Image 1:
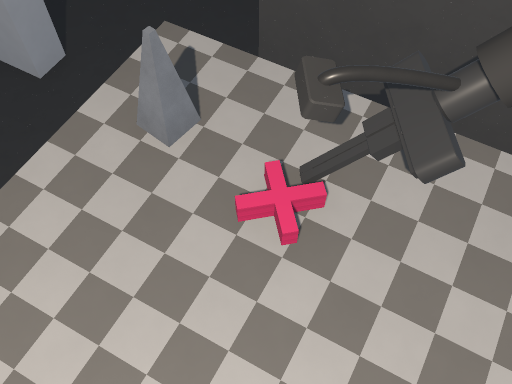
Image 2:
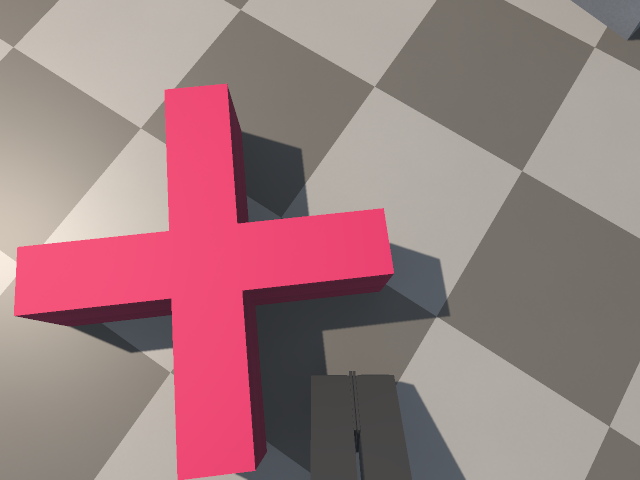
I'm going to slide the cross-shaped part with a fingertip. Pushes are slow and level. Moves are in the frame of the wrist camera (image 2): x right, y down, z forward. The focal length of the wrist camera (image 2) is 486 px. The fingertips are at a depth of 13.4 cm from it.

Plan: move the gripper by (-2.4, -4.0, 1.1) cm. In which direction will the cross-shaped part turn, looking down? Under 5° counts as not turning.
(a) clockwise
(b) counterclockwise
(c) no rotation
b
